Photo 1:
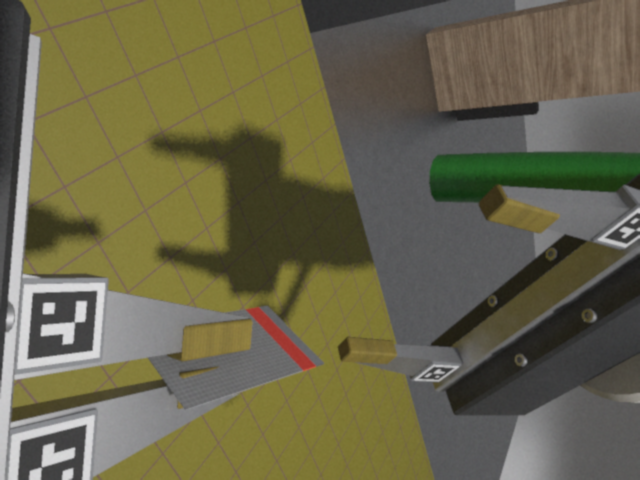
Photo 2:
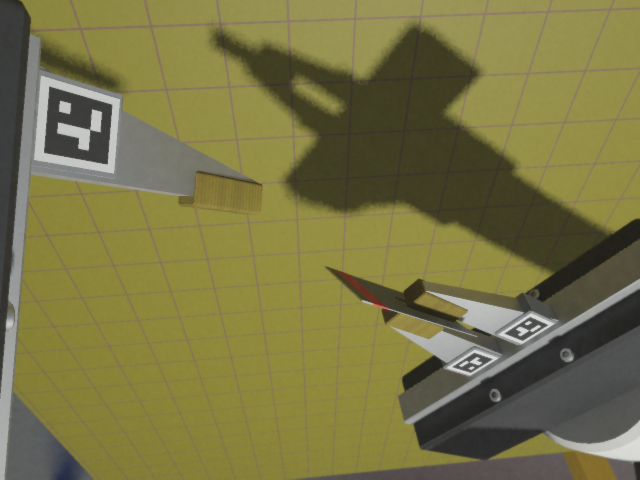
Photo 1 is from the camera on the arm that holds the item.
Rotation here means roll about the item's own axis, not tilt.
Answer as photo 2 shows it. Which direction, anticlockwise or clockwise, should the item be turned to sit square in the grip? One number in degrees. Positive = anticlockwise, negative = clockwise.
-29.8

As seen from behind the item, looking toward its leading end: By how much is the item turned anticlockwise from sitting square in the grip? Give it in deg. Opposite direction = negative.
-29.8

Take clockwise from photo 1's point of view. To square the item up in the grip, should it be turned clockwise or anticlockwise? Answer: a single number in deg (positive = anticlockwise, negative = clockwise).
29.8
